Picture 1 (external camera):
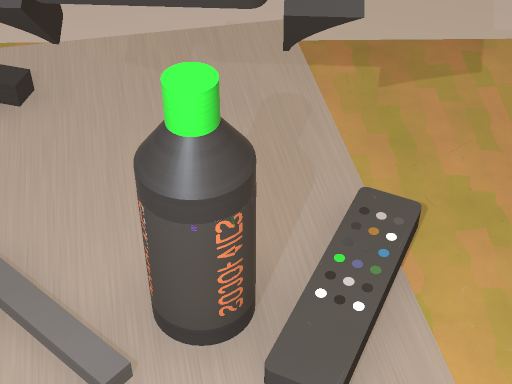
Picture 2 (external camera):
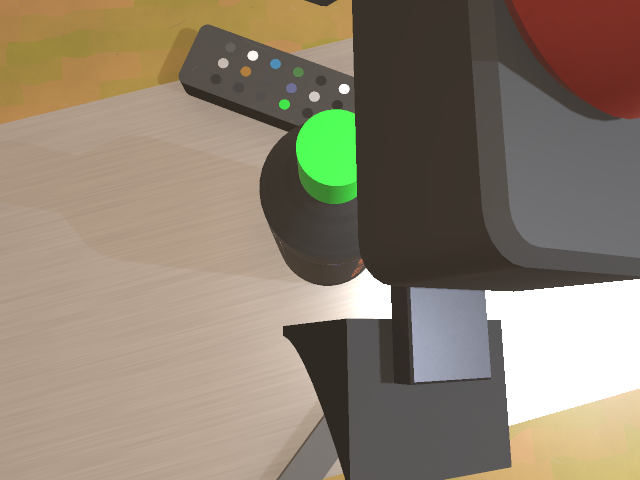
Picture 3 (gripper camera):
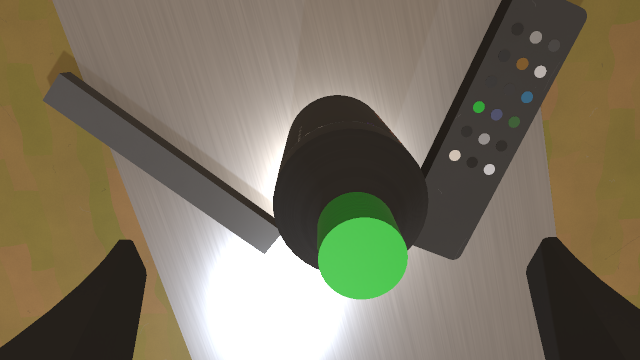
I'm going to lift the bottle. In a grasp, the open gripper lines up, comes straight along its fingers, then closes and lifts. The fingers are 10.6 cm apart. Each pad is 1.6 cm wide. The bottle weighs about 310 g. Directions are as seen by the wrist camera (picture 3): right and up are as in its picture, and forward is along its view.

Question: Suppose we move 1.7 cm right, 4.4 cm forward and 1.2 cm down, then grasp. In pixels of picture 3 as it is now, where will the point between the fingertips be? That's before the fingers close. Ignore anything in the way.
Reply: (379, 268)

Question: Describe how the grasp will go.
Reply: It slips out as the fingers close.

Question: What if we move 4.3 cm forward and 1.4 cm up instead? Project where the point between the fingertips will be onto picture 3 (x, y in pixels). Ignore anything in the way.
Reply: (335, 196)

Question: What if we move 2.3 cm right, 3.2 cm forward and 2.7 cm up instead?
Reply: (402, 159)

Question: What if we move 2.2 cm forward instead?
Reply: (335, 243)

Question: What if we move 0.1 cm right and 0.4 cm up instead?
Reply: (341, 241)

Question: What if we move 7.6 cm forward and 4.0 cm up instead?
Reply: (331, 133)

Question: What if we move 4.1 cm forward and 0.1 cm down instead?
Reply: (333, 238)

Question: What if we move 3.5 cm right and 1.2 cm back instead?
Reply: (485, 262)
